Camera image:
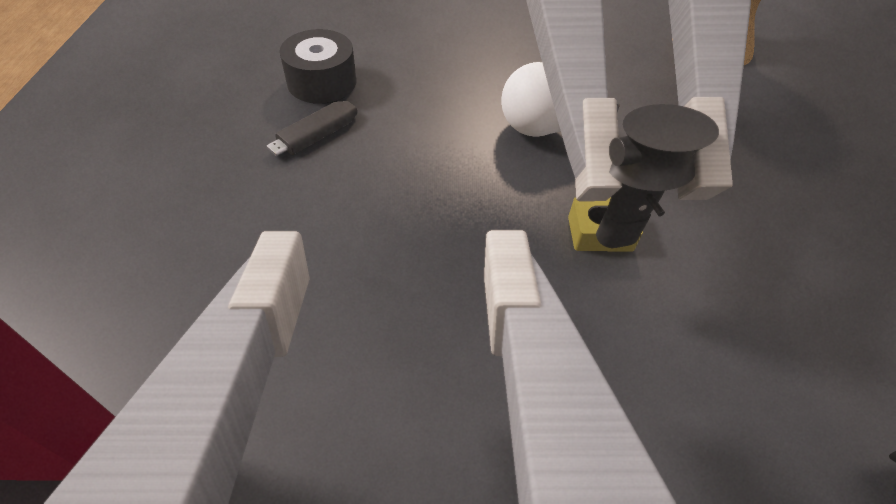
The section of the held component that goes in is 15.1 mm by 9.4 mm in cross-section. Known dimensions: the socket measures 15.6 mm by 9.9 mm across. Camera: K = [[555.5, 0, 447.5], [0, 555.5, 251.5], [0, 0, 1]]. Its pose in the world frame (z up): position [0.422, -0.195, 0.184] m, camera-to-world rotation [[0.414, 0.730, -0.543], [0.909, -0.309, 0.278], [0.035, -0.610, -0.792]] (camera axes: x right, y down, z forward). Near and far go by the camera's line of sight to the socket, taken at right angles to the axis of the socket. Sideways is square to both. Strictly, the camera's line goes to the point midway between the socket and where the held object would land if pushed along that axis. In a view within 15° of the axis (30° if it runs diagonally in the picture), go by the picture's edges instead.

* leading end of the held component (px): [616, 236]
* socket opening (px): [607, 215]
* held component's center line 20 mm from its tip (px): [637, 195]
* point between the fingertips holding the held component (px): [651, 194]
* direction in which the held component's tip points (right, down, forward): [-0.09, 0.63, 0.77]
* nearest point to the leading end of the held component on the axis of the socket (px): [626, 167]
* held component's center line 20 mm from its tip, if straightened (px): [634, 196]
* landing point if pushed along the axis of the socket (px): [596, 282]

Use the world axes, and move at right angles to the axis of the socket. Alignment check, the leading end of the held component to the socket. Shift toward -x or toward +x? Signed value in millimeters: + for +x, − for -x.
-27

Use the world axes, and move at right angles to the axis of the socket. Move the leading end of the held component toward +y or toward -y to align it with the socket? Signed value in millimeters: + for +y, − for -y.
24

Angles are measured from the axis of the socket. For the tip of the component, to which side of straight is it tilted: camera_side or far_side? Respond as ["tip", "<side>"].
["tip", "camera_side"]

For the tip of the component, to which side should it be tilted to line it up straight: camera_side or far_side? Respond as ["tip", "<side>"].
["tip", "far_side"]

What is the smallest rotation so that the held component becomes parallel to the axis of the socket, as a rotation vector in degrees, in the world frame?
[4, 0, 0]

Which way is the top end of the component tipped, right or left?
It's tipped right.

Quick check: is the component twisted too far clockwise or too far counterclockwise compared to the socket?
counterclockwise

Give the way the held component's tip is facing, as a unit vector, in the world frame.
[0.01, -0.06, -1.00]

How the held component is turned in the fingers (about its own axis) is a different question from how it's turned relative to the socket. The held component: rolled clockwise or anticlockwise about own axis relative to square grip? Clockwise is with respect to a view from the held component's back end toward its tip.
anticlockwise

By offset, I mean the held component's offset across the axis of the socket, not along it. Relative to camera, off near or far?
Near

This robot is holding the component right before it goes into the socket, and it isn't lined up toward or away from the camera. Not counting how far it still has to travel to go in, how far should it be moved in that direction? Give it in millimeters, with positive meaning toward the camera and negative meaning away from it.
-35 mm
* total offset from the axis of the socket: 36 mm
